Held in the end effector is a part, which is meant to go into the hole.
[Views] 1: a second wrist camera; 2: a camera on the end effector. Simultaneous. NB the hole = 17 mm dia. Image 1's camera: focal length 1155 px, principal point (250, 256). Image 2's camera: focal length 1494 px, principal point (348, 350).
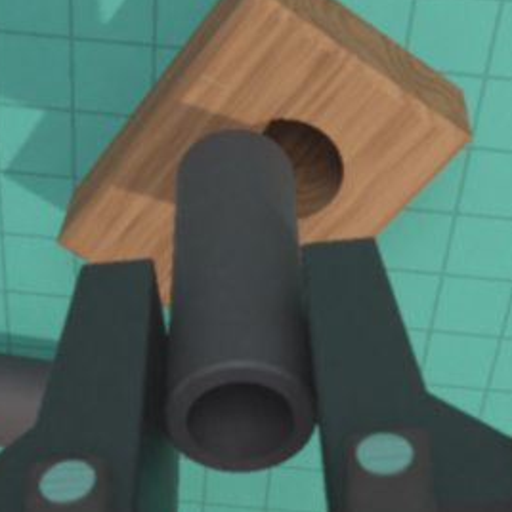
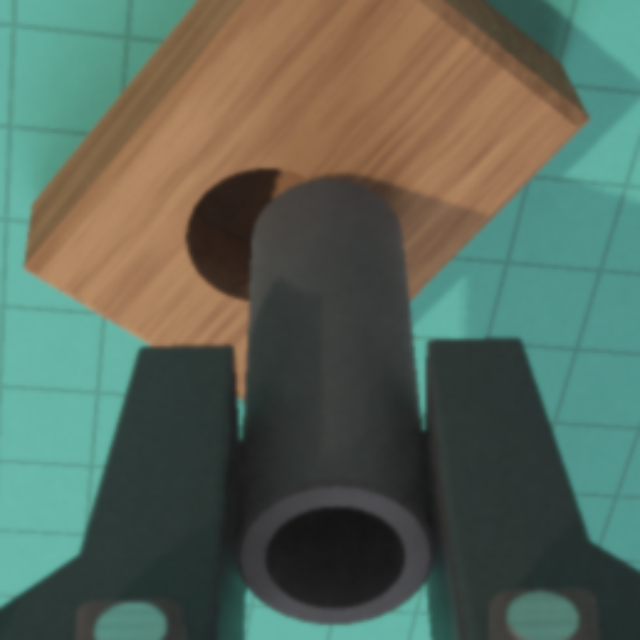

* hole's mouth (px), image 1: (283, 171)
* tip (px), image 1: (234, 179)
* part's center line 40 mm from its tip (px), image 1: (239, 368)
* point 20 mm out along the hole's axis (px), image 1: (278, 254)
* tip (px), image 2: (328, 245)
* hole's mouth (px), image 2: (264, 237)
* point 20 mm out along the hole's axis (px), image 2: (276, 343)
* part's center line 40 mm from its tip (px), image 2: (333, 489)
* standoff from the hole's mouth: 2 mm
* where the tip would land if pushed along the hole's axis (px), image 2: (326, 235)
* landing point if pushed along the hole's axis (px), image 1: (235, 172)

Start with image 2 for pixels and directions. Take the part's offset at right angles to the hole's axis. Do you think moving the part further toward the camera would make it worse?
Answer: No

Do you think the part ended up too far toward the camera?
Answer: No

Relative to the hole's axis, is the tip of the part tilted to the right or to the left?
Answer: right

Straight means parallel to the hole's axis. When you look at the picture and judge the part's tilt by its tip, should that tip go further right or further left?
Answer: The tip should go further left.

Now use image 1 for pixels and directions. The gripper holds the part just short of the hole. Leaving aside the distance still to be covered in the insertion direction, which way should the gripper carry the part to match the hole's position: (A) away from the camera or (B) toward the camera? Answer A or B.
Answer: B

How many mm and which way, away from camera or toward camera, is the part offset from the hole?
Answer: 1 mm away from the camera.
